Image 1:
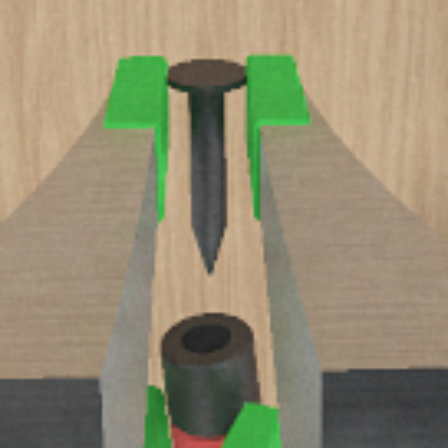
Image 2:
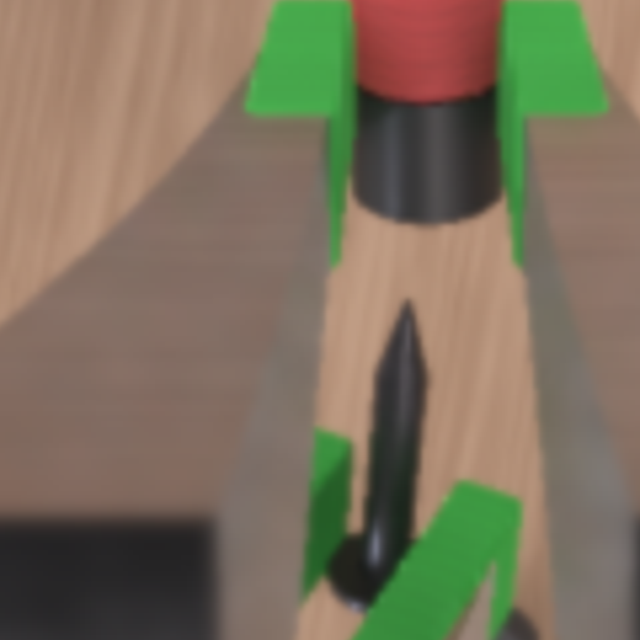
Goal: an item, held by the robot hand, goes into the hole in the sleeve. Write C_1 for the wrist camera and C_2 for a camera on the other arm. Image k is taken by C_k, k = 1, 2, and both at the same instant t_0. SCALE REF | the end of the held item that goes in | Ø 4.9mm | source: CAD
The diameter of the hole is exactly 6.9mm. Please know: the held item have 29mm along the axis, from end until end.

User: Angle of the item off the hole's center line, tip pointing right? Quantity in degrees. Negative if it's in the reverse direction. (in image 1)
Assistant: -5

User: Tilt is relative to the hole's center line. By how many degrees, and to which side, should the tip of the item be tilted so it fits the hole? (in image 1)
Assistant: 5° to the right

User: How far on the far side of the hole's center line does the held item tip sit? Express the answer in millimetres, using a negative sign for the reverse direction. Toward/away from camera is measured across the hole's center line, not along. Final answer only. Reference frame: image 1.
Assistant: -1
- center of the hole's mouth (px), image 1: (206, 338)
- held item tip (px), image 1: (209, 273)
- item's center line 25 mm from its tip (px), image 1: (207, 100)
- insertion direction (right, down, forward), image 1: [0.10, 0.97, 0.24]
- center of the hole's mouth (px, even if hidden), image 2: (428, 191)
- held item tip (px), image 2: (408, 300)
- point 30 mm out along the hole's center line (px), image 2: (430, 497)
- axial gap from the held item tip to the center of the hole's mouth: 10 mm
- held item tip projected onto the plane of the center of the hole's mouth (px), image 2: (406, 192)
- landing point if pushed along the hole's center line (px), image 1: (218, 340)
